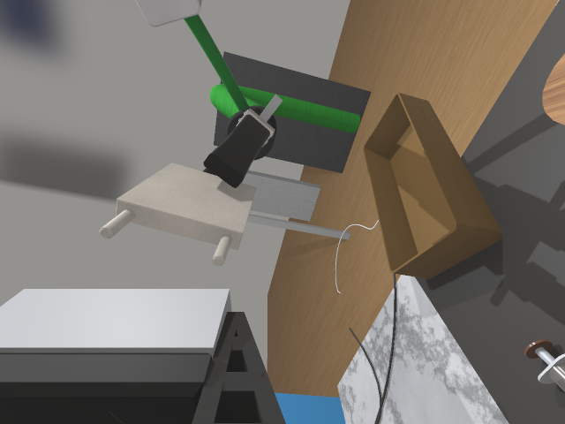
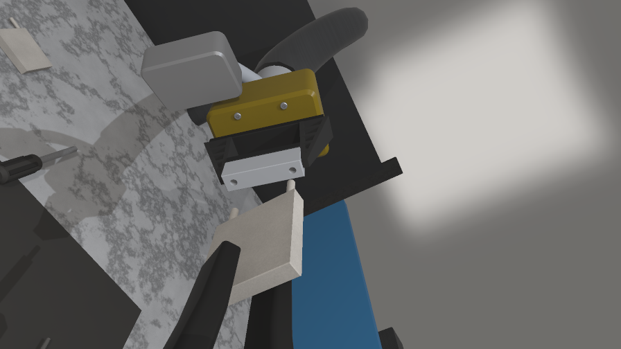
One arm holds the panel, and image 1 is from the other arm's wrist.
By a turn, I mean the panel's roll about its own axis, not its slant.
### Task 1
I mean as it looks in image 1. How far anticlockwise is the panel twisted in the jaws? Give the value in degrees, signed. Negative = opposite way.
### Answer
23
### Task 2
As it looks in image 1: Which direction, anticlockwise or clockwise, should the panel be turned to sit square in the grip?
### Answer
Clockwise
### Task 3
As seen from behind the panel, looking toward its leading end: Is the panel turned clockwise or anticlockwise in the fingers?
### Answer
Clockwise
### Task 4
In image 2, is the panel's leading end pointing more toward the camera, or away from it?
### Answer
Away
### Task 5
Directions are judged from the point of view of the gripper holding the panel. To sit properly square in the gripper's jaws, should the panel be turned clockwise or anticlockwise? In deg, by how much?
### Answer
Anticlockwise, 23 degrees
